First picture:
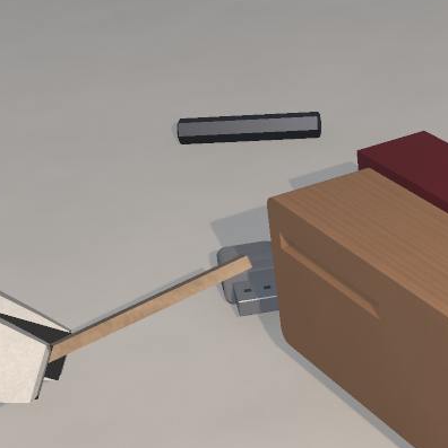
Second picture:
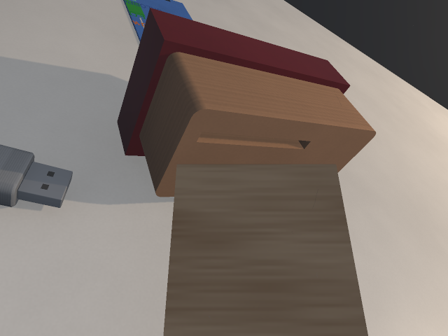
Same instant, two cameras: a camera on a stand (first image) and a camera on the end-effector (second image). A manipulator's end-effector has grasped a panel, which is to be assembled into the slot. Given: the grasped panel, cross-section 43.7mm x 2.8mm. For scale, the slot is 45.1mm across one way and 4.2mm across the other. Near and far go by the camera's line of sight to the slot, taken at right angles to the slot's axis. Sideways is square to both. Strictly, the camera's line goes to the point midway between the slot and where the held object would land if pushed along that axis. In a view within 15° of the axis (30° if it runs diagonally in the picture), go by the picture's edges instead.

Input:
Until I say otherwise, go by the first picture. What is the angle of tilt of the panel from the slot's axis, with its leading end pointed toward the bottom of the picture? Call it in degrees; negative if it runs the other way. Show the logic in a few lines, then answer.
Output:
Leading end at x=247, y=260
30 mm back along its center line: x=126, y=316
If it were straight, that would be at x=125, y=299
The difference has a component of 16.7 px toward the bottom of the picture
At about 4.52 px/mm, that's 16.7 / 4.52 = 3.7 mm
Its tail end leans asin(3.7 / 30) = 7° that way, so its leading end points toward the top of the picture
So: -7
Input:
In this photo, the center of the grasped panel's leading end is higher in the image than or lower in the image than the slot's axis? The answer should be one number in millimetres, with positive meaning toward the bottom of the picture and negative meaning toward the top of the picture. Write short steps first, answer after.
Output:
Leading end at x=247, y=260, slot at x=327, y=274
Gap along the axis ≈ 14.2 mm
Pushed straight in, it lands at x=302, y=242
Its miss has a component of 37.8 px toward the top of the picture
Scale that way ≈ 4.38 px/mm
Offset = 37.8 / 4.38 = 8.6 mm
So: -8.6
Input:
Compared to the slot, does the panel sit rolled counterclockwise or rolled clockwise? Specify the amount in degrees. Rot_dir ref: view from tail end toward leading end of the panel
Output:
Counterclockwise, 28°
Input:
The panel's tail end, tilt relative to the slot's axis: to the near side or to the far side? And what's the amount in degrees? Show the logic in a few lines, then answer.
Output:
If it were straight, the panel would be seen about 69° from end-on
It's seen about 89° from end-on
Its tail end leans 89 - 69 = 20° to the far side, so its leading end points to the near side
So: Far side, 20°
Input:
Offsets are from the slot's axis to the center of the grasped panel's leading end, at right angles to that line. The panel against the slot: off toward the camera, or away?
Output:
away
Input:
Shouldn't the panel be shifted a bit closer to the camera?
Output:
Yes
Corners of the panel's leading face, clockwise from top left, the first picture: x=242, y=253, x=247, y=255, x=252, y=267, x=247, y=264
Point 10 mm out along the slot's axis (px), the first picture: x=288, y=286
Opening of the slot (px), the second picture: x=259, y=141
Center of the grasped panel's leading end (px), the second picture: x=256, y=166
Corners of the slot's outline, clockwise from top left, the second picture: x=201, y=131, x=310, y=141, x=304, y=149, x=196, y=142
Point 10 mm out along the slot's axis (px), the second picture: x=272, y=164
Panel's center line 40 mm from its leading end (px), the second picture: x=264, y=326
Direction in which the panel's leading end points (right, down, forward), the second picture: [0.00, -0.88, 0.47]
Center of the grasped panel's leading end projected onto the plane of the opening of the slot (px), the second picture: x=237, y=130
